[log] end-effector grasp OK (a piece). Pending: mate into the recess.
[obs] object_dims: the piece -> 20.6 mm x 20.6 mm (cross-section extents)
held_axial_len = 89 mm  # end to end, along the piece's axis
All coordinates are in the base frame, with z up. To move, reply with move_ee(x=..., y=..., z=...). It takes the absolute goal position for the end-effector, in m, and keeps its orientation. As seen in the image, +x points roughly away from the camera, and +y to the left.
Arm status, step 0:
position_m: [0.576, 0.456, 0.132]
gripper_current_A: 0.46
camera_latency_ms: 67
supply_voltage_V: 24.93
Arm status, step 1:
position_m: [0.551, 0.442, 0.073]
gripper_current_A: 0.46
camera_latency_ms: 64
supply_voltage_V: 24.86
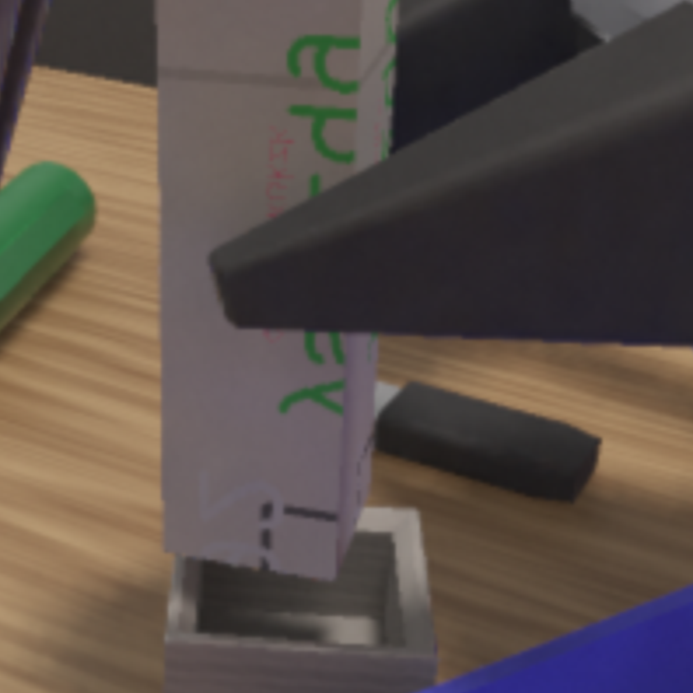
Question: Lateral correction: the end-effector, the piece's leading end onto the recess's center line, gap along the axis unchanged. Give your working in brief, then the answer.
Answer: Now at [0.551, 0.442, 0.073]
Move by [-0.001, -0.004, 0.000]
x: 0.551 - 0.001 = 0.550
y: 0.442 - 0.004 = 0.438
z: 0.073 + 0.000 = 0.073
So: move_ee(x=0.550, y=0.438, z=0.073)

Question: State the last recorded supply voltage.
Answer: 24.86 V
